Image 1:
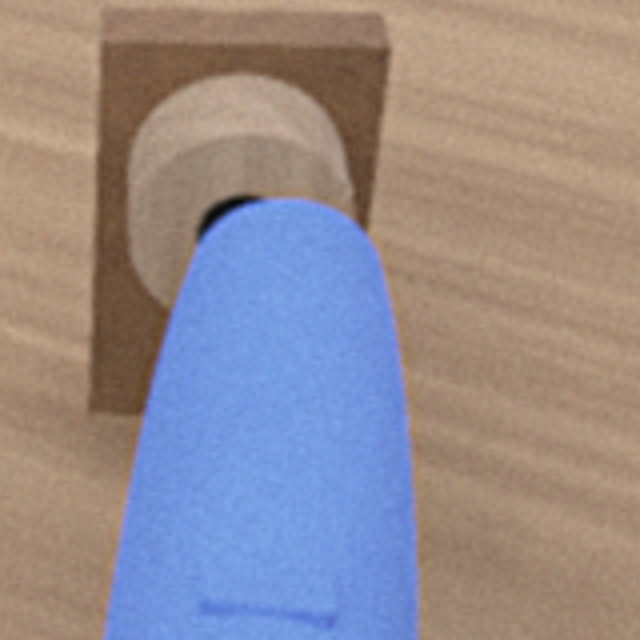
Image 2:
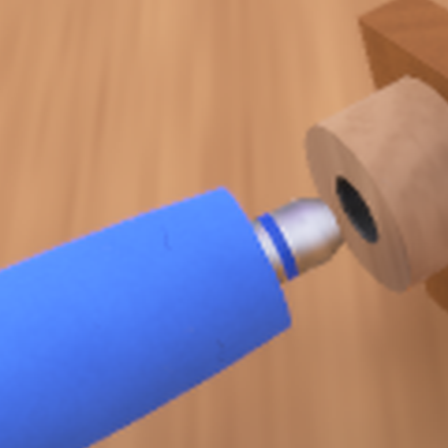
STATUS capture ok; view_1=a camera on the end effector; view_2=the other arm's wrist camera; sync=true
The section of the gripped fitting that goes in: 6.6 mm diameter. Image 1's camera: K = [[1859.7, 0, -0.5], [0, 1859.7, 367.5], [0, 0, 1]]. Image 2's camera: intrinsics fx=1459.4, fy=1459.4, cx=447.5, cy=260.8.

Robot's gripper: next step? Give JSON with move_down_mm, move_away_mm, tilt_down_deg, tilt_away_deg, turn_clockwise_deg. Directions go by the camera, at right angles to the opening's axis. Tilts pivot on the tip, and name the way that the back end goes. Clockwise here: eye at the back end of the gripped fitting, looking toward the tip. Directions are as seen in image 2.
{"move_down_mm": 0.3, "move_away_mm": 4.5, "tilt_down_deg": 4, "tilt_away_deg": -5, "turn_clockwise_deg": 0}
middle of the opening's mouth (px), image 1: [242, 234]
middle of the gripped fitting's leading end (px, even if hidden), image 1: [289, 229]
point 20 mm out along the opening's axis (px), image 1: [257, 373]
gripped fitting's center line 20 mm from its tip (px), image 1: [279, 373]
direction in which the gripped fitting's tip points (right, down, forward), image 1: [0.16, -0.57, 0.81]
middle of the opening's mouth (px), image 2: [356, 210]
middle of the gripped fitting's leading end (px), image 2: [330, 221]
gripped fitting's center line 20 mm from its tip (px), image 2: [136, 315]
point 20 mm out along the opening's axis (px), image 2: [179, 310]
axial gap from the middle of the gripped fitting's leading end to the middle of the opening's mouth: 4 mm
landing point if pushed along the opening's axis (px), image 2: [367, 201]
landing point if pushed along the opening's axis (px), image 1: [285, 203]
